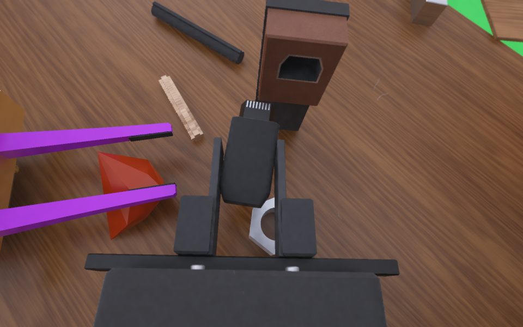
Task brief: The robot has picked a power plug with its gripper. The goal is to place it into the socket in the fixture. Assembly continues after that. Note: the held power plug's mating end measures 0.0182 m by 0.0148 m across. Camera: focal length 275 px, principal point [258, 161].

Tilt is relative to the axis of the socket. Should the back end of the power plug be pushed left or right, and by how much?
Right, 5°

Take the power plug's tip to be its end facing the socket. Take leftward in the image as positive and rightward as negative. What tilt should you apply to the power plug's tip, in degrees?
5°

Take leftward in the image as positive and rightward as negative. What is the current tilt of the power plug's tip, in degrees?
-5°

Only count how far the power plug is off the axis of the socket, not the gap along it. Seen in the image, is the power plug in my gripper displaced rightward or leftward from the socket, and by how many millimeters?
Leftward, 19.8 mm

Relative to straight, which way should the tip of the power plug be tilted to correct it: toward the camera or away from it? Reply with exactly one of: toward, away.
away

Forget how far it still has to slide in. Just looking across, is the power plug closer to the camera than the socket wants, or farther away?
farther away

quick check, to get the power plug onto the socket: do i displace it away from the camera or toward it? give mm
toward the camera, 19.9 mm
